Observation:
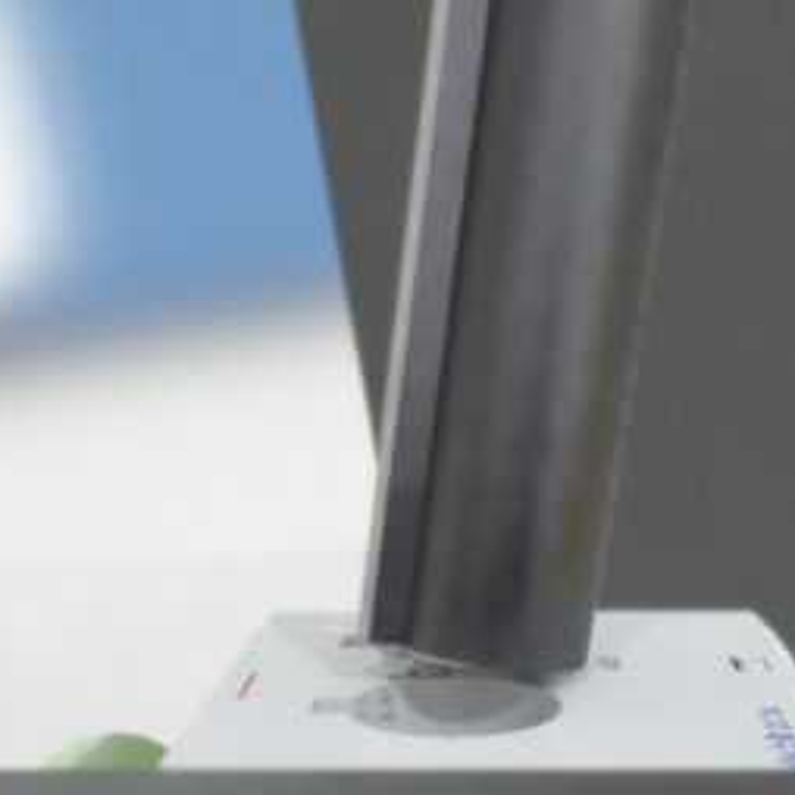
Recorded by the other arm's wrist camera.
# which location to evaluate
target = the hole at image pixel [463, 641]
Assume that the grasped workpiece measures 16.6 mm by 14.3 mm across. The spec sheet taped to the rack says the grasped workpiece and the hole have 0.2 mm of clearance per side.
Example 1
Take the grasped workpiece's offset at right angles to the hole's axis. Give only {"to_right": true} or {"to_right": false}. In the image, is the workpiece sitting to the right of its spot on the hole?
{"to_right": true}
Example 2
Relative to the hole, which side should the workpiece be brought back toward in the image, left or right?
Left
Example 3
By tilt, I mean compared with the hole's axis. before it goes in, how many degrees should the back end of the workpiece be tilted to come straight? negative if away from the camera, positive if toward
+4°
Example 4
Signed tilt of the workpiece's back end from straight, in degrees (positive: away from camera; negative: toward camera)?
+4°
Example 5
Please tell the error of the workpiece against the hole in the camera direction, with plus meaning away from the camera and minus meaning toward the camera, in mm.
-10.5 mm
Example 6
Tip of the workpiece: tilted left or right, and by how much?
Left by 9°
